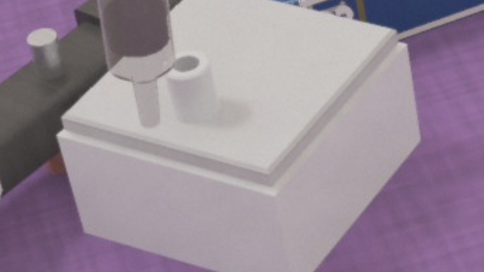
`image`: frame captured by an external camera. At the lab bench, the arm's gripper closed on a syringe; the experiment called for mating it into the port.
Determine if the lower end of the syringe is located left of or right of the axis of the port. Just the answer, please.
Left
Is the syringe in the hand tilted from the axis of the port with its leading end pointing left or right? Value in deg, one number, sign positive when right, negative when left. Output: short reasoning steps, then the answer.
Leading end at x=150, y=122
20 mm back along its center line: x=136, y=27
If it were straight, that would be at x=127, y=29
The difference has a component of 9.6 px right
At about 6.11 px/mm, that's 9.6 / 6.11 = 1.6 mm
Its back end leans asin(1.6 / 20) = 5° that way, so its leading end points left
=> -5
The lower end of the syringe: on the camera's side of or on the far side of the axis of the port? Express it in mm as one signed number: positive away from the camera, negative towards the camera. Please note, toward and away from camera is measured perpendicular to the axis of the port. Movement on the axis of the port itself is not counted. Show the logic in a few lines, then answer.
Leading end at x=150, y=122, port at x=186, y=63
Gap along the axis ≈ 5.9 mm
Pushed straight in, it lands at x=157, y=148
Its miss has a component of 76.6 px towards the camera
Scale that way ≈ 3.3 px/mm
Offset = 76.6 / 3.3 = 23.2 mm
=> -23.2
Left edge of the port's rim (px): x=172, y=66
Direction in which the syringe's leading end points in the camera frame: [-0.03, 0.79, 0.62]
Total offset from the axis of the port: 24.7 mm
